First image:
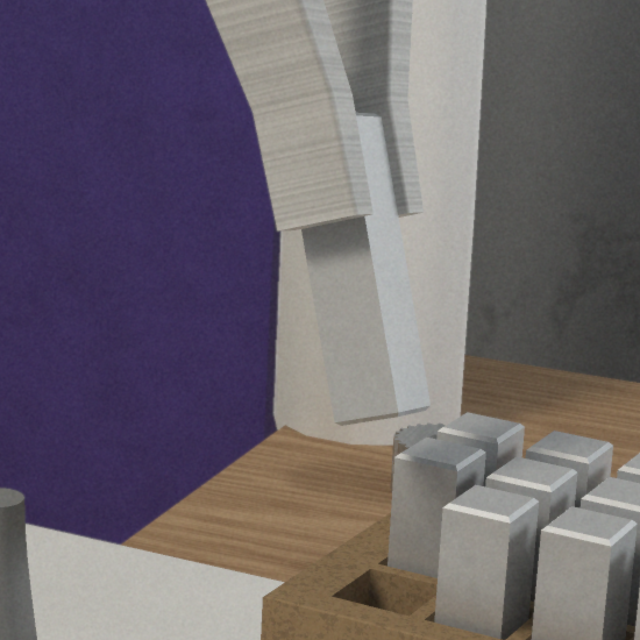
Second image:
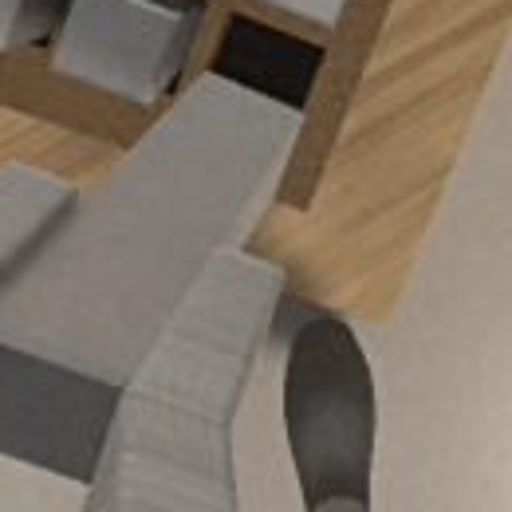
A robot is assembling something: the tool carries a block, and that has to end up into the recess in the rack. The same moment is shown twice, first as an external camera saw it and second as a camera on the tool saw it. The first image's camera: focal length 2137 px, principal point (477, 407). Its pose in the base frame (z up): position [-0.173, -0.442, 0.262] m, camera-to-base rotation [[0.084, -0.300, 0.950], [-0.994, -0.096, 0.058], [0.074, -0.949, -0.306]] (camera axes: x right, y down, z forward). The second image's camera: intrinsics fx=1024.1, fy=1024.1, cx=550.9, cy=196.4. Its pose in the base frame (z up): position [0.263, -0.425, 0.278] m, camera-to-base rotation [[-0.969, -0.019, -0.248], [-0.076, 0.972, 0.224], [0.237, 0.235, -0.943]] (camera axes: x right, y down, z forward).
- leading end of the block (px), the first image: (383, 418)
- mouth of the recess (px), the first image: (389, 591)
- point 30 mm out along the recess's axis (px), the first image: (397, 466)
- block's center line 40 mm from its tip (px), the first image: (352, 238)
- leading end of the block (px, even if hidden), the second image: (242, 132)
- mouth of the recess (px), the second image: (260, 75)
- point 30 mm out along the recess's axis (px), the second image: (254, 98)
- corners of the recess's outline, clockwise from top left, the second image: (228, 8), (327, 48), (290, 140), (192, 103)
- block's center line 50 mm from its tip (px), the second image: (104, 316)
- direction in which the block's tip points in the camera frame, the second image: [0.04, -0.47, 0.88]
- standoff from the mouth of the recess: 4.0 cm
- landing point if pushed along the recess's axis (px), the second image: (252, 95)
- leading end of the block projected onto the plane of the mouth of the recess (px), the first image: (372, 587)
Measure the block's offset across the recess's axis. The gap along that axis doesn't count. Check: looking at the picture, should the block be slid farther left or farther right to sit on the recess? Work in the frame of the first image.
Farther right
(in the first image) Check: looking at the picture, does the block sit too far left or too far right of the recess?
Too far left
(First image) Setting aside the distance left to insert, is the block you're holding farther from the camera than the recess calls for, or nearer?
Farther
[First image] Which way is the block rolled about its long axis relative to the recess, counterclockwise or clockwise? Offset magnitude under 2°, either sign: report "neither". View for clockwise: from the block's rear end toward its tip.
neither
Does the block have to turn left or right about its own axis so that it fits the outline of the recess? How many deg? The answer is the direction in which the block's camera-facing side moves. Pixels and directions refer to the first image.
0°
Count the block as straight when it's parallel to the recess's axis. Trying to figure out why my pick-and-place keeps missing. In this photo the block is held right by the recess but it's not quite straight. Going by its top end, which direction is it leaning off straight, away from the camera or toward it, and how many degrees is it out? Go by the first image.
Away from the camera, 17°
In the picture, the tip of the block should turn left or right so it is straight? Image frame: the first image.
left
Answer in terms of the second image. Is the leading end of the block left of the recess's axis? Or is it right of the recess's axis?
left
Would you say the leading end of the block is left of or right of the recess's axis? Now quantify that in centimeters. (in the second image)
left, 0.2 cm
